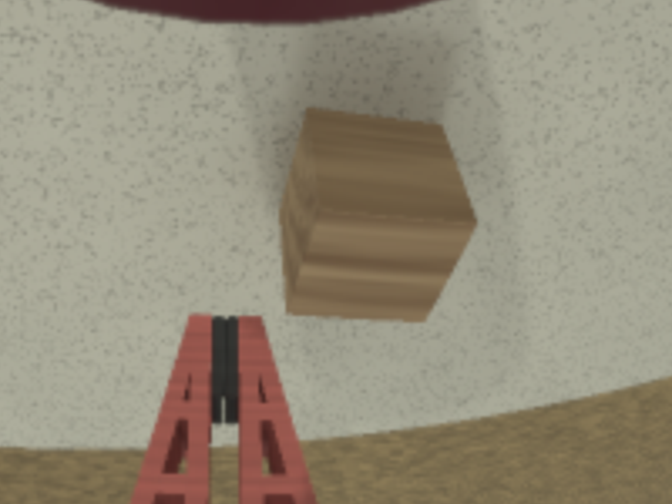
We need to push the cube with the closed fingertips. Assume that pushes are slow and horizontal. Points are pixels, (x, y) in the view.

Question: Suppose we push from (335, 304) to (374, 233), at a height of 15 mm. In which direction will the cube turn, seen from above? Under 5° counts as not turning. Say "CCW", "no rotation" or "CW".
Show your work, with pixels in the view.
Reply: In the view, it goes mostly up.
The center of mass is at (367, 217). Projected to the push's height, it's at (365, 206).
The push's line passes right of the center of mass.
Pushing up, right of the center of mass, turns it counterclockwise.
Answer: CCW
